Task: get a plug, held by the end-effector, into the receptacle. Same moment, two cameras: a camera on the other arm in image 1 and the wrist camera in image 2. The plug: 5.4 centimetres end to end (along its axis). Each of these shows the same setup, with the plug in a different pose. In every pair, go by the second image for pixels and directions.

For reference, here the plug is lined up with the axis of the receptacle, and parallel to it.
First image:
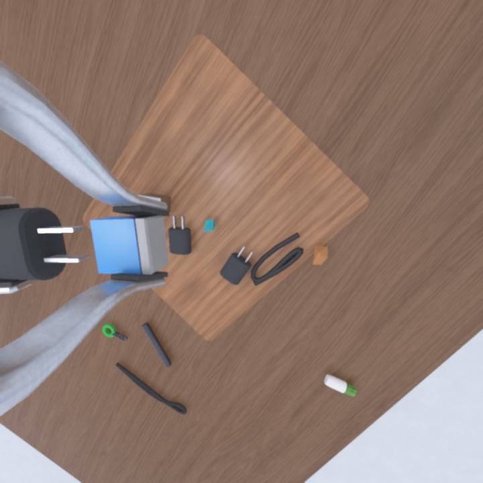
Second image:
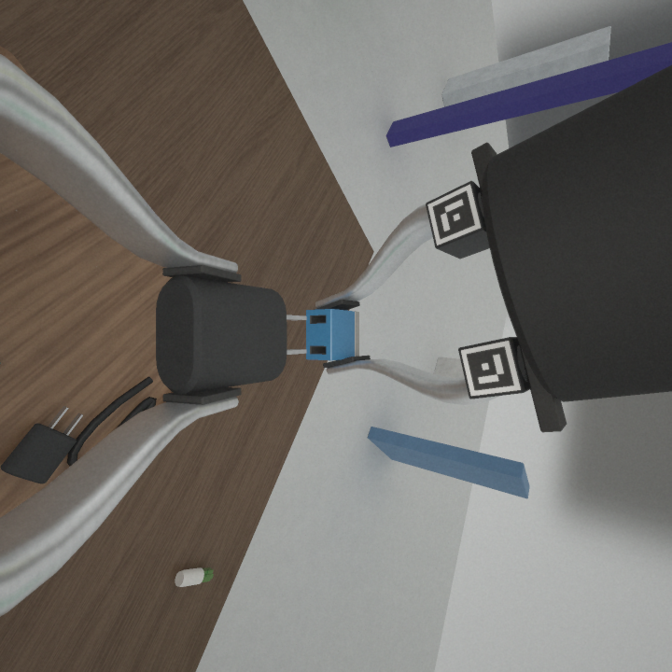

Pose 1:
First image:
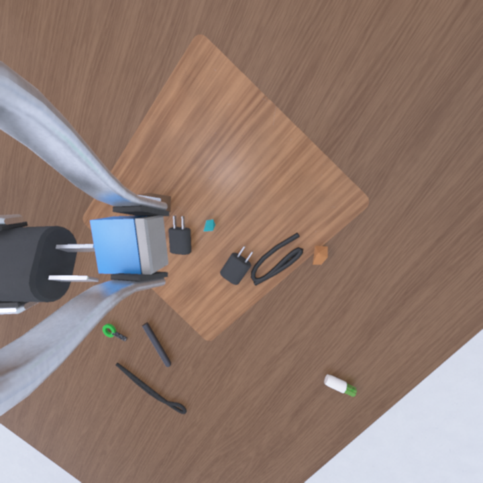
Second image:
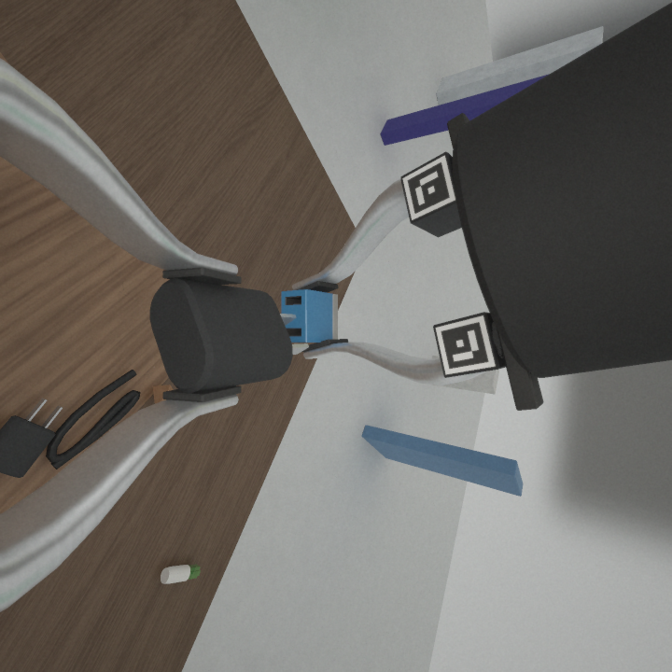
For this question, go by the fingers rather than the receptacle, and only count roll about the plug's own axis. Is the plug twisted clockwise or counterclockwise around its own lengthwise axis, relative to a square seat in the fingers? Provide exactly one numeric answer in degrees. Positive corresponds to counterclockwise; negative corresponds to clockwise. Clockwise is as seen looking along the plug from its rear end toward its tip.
27
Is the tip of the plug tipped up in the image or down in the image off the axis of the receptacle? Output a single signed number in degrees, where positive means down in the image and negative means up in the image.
0
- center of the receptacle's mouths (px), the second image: (293, 316)
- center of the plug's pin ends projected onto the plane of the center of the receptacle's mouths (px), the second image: (300, 334)
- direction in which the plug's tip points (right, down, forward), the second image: [0.50, -0.01, 0.87]
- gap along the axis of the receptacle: 2 mm

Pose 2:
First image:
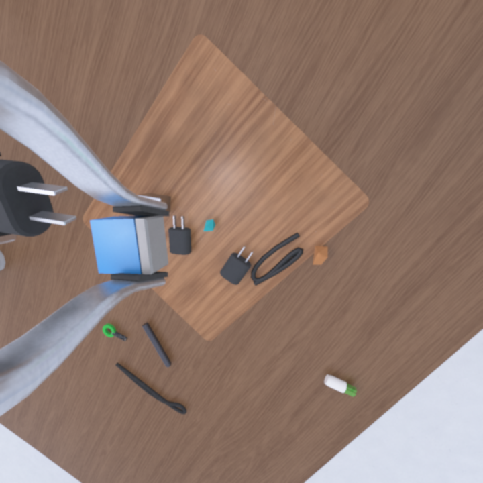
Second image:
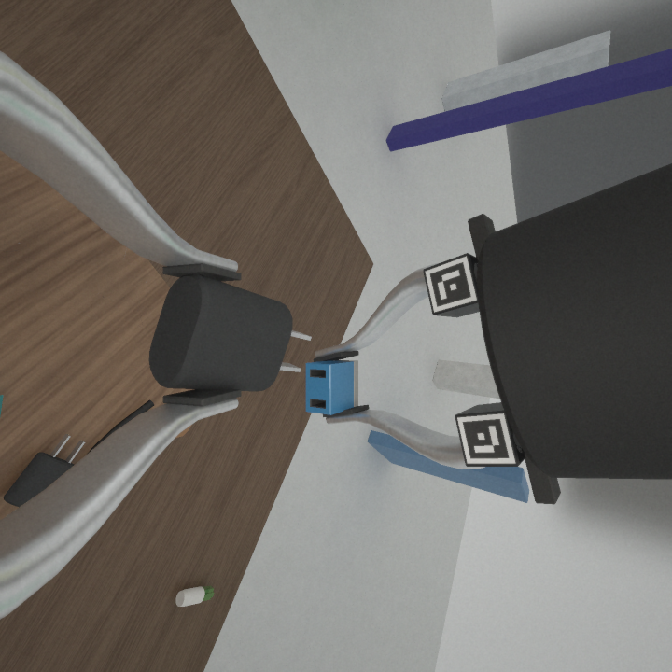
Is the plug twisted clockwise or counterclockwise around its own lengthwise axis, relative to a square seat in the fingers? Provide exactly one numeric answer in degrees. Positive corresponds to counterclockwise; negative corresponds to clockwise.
-16
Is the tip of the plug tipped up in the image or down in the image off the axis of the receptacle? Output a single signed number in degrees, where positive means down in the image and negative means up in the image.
9
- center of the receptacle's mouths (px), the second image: (317, 388)
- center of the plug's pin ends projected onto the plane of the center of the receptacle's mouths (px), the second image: (321, 350)
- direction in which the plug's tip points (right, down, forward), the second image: [0.54, 0.15, 0.83]
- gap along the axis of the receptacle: 14 mm
